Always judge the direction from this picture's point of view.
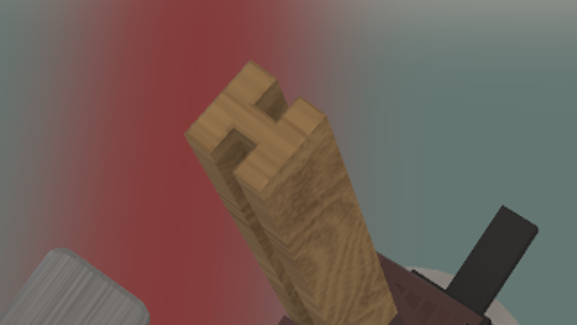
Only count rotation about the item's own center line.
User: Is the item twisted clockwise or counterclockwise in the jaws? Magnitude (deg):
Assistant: 4 deg clockwise
